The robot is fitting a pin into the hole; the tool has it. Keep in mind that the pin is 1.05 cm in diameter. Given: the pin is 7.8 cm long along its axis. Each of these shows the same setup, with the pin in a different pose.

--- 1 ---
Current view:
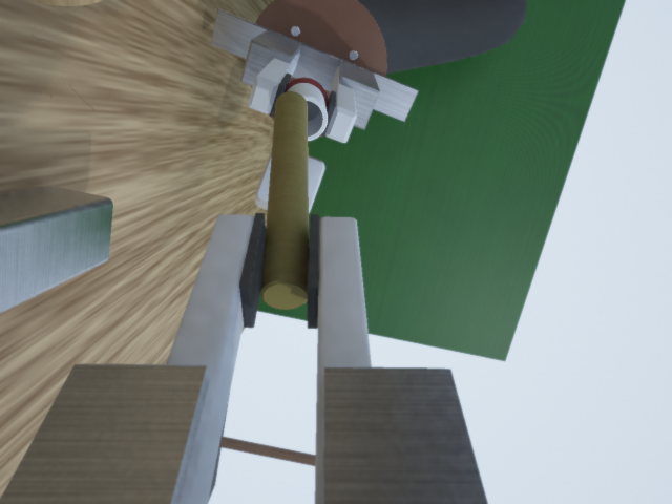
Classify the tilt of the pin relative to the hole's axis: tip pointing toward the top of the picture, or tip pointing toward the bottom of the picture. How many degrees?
16 degrees up
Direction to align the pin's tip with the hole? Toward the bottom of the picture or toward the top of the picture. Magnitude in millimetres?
5.6 mm down
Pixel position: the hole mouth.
(304, 119)
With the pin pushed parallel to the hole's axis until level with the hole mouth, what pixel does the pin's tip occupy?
(291, 102)

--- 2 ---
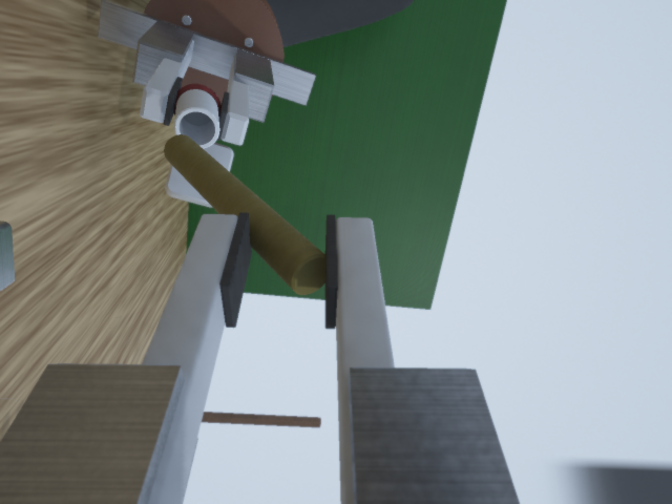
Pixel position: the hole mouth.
(197, 128)
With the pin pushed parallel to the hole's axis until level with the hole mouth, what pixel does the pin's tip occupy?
(181, 128)

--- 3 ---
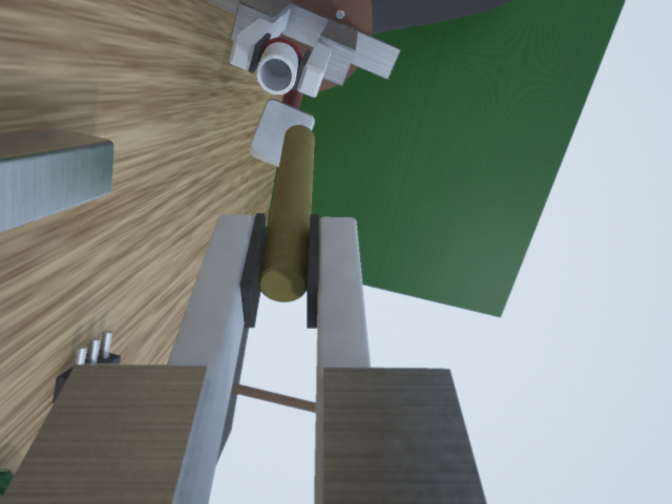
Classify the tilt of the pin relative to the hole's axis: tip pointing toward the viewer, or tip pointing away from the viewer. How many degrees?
0 degrees
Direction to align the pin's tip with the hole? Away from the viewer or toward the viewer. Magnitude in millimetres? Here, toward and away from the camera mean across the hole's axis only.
8.2 mm toward
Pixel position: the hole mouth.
(276, 75)
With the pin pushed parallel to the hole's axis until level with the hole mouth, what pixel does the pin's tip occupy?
(303, 102)
